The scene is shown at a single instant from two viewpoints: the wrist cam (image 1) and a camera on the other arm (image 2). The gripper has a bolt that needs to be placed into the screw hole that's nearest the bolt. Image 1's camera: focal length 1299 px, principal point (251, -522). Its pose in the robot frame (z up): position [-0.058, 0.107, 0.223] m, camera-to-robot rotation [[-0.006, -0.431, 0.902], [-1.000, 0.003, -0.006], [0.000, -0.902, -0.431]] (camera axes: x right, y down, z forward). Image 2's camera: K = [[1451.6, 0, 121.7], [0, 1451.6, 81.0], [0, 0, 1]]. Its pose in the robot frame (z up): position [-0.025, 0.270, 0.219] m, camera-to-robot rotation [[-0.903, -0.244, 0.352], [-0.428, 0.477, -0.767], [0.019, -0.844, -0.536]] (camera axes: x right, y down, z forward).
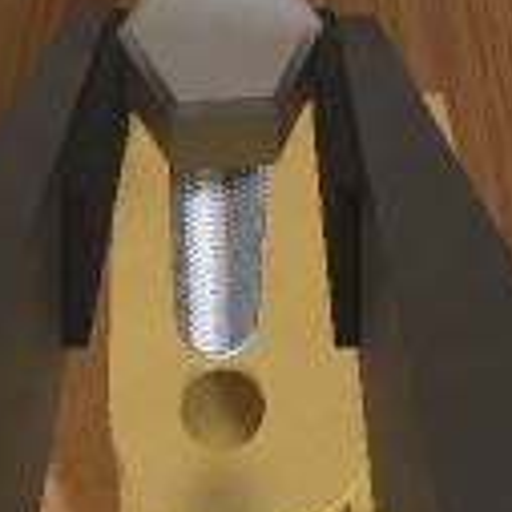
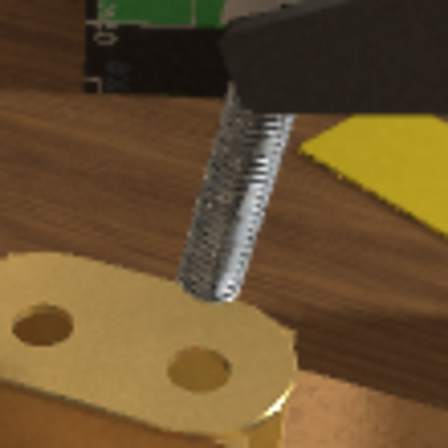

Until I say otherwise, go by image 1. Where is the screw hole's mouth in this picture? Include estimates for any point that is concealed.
(222, 403)
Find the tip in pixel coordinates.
(217, 312)
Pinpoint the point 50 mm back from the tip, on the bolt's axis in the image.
(220, 66)
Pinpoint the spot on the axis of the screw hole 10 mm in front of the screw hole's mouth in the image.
(221, 351)
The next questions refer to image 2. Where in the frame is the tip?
(207, 282)
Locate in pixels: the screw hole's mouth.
(198, 369)
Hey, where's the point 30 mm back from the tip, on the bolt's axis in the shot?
(254, 128)
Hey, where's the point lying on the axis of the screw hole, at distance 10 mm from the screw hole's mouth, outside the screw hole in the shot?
(201, 321)
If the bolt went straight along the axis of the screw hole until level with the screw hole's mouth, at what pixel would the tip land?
(201, 372)
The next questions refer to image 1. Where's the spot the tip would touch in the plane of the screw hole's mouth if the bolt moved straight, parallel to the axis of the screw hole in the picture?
(218, 409)
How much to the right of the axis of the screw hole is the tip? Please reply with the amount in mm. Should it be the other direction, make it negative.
0
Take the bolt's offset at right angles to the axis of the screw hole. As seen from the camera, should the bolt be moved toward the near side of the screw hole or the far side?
far
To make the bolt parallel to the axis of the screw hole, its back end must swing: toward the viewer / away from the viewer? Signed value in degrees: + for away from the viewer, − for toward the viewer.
10
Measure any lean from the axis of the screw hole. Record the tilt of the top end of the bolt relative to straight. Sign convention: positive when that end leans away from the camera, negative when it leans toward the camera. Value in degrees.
-10°
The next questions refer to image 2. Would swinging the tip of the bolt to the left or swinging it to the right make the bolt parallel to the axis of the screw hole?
Right
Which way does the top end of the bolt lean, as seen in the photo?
Right
